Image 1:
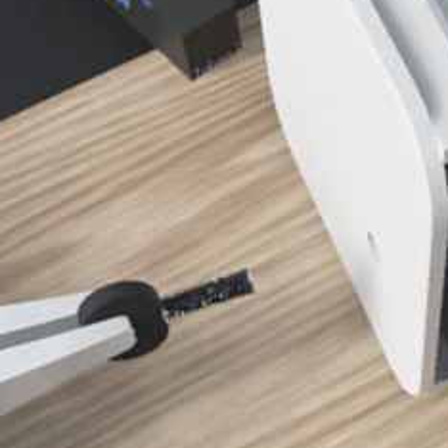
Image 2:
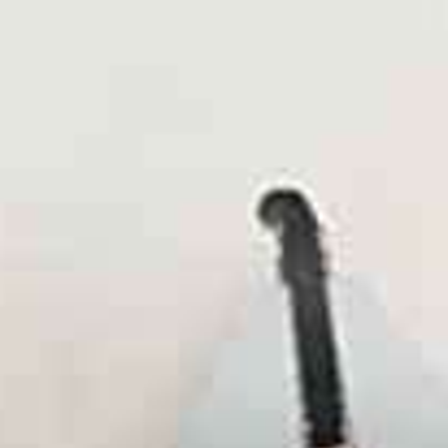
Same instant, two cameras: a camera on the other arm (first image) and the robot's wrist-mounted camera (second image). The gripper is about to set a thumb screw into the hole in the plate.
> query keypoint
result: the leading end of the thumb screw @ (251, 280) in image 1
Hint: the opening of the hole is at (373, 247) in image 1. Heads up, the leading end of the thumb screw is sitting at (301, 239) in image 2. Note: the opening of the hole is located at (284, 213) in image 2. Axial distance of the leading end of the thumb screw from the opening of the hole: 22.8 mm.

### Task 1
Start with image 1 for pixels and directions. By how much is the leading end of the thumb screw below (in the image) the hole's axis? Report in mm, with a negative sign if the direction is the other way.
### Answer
-2

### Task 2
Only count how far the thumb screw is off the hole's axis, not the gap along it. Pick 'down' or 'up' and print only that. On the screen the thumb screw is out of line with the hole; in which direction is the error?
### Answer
up

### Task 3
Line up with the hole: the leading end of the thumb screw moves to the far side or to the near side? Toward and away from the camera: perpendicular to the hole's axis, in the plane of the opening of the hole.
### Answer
Far side

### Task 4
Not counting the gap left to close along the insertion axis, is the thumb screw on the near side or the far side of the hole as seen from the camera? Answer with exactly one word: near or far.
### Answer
near
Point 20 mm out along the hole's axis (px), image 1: (266, 284)
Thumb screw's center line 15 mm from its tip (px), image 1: (166, 308)
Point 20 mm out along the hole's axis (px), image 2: (292, 279)
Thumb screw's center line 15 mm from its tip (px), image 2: (309, 298)
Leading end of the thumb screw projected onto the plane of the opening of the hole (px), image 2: (290, 168)
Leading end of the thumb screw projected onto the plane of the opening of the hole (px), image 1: (376, 237)
